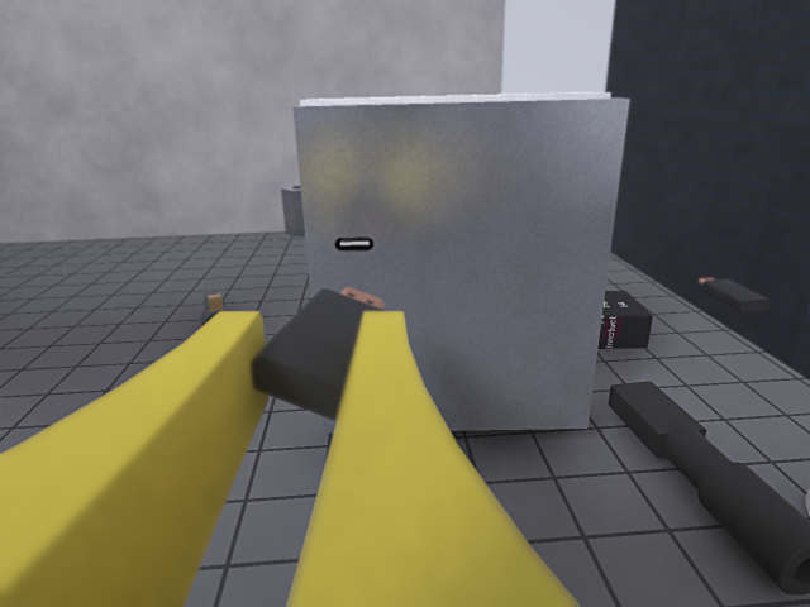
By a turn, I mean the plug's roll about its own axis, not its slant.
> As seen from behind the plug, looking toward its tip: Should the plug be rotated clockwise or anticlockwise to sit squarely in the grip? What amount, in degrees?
Anticlockwise, 18°

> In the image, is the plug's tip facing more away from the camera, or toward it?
Away

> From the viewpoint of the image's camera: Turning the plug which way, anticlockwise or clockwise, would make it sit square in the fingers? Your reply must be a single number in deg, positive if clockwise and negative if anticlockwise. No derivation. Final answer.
-18
